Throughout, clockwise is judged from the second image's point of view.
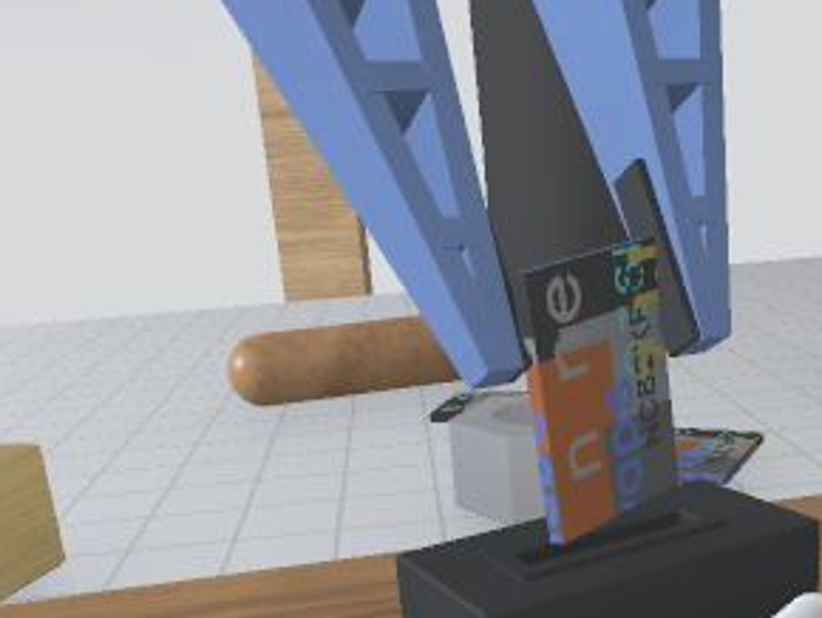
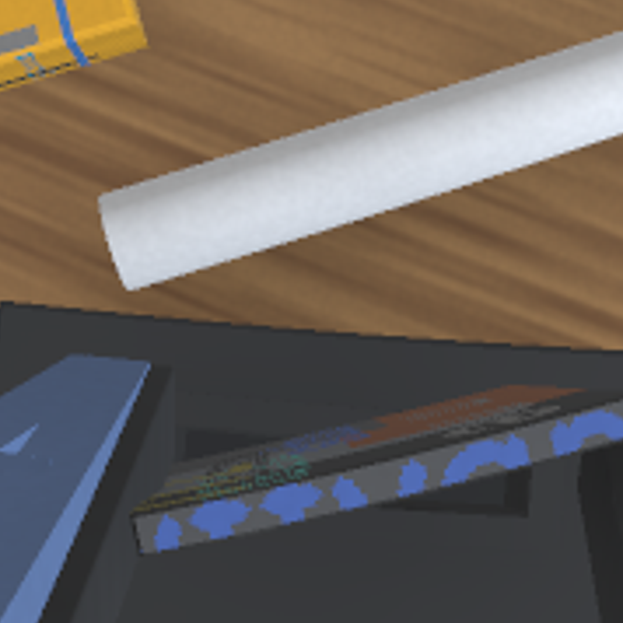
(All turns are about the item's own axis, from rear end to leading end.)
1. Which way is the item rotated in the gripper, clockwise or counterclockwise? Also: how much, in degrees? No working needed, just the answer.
18° counterclockwise
